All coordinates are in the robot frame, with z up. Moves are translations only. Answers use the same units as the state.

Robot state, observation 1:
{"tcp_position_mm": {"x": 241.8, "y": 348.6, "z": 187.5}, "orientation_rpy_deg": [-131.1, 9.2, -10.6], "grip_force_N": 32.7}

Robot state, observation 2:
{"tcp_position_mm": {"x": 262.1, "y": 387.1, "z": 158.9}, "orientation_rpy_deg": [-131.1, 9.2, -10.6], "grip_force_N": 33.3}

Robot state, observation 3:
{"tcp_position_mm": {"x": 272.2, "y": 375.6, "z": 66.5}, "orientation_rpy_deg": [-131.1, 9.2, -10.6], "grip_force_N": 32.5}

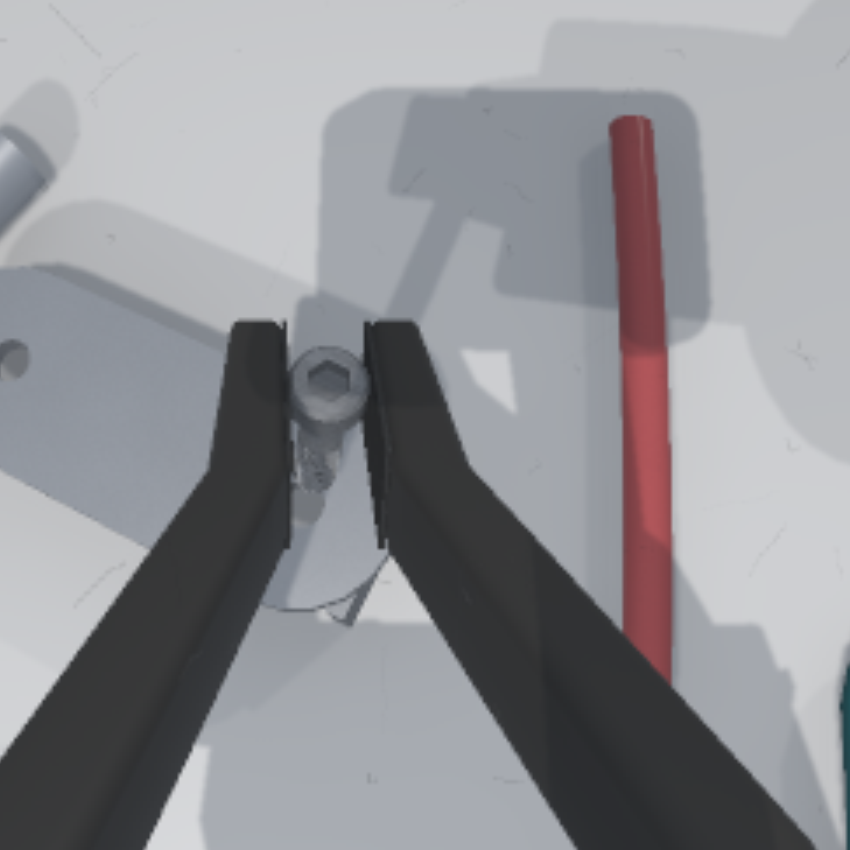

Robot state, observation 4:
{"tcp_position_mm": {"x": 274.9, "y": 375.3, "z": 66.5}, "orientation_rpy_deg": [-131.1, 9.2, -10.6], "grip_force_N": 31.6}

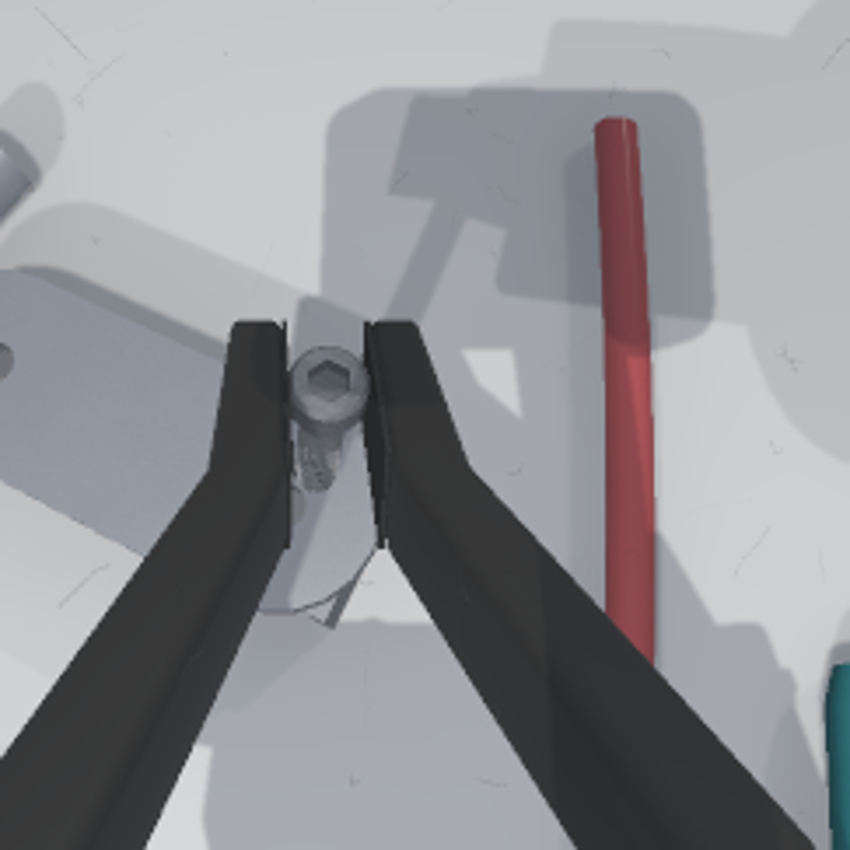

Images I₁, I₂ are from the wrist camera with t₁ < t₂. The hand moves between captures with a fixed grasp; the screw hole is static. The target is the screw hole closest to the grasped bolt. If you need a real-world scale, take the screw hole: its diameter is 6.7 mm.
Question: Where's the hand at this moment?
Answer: {"x": 274.9, "y": 375.3, "z": 66.5}
